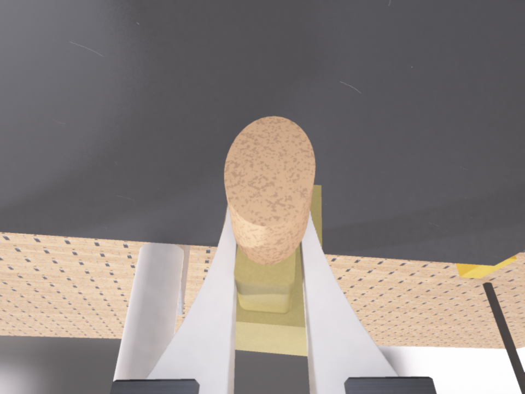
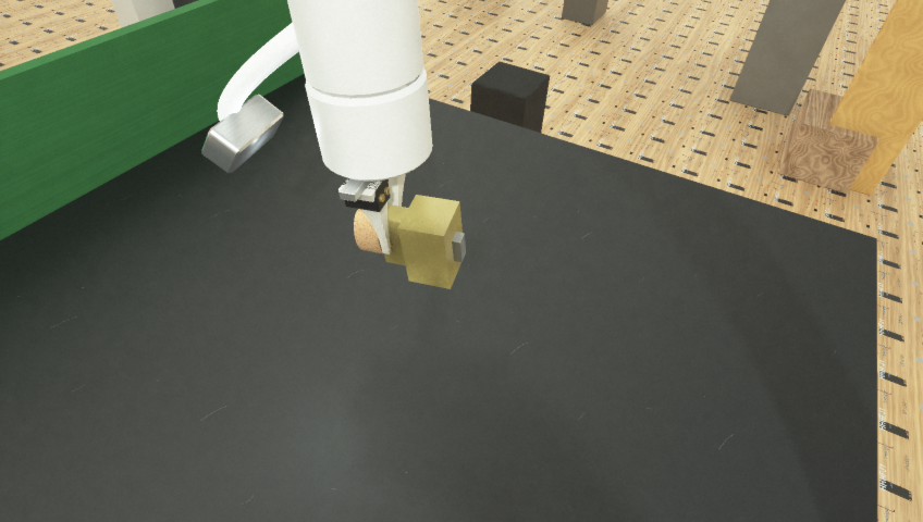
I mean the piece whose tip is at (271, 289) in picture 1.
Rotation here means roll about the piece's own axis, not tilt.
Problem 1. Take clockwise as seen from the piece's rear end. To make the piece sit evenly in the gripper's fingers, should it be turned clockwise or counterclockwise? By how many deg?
6° counterclockwise
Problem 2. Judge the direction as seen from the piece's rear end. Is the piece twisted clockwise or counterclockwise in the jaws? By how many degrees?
6° clockwise
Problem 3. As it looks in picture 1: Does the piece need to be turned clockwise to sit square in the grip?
no
